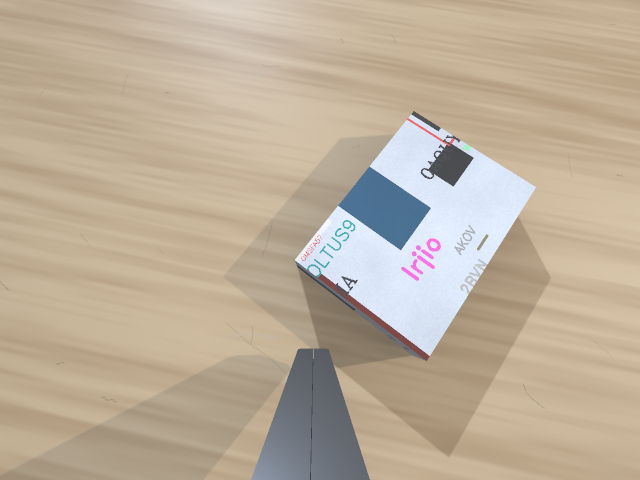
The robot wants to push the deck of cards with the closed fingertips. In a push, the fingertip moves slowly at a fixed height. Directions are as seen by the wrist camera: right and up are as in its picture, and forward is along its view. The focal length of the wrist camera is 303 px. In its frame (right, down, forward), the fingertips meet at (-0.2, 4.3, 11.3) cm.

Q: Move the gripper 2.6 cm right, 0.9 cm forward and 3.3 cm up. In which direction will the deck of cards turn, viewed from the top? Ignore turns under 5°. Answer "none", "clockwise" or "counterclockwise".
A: none

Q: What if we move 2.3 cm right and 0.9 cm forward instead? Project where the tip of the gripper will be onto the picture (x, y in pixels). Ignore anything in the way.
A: (371, 346)

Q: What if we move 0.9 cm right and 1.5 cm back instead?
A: (340, 372)

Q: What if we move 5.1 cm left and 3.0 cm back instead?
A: (126, 395)

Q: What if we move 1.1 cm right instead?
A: (343, 355)
